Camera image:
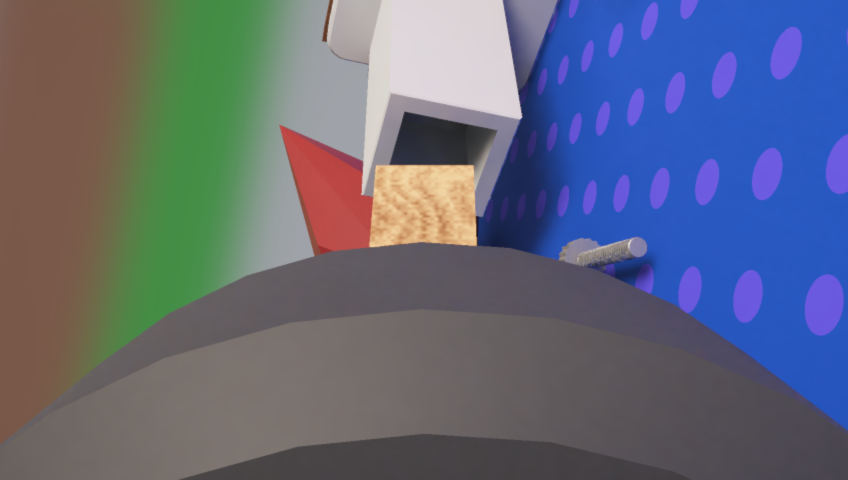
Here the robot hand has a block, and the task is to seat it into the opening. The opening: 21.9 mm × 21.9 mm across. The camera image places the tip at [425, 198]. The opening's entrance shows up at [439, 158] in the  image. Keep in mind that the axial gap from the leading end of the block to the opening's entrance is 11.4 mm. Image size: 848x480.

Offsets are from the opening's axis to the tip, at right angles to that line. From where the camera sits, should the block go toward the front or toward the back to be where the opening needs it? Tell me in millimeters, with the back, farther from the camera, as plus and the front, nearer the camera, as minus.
-2.6 mm
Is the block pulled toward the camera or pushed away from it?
pushed
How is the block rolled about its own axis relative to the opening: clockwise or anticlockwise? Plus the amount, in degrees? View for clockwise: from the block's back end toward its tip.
Anticlockwise, 15 degrees
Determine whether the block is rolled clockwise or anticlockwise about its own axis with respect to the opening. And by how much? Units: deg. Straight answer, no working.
Anticlockwise, 15 degrees
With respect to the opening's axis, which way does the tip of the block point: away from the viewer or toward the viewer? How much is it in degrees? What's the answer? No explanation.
Toward, 2 degrees
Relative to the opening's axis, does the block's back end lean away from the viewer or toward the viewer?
Away
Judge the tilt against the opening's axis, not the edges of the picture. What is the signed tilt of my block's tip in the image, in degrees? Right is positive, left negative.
2°
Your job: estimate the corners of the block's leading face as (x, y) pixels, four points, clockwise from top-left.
[380, 165], [468, 166], [466, 229], [384, 229]
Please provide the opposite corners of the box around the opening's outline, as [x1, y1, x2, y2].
[383, 111, 497, 201]
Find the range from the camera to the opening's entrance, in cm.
21.3 cm
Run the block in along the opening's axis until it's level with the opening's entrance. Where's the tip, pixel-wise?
[424, 167]
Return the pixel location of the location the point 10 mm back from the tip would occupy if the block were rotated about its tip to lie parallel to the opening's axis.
[425, 227]
